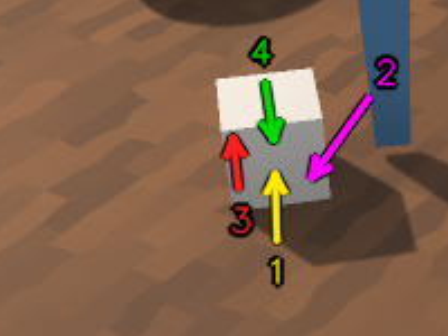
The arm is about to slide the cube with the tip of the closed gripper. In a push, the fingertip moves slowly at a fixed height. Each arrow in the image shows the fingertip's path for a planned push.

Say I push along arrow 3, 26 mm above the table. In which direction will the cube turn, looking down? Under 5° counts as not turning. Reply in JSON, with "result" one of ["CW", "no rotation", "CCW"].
{"result": "CW"}
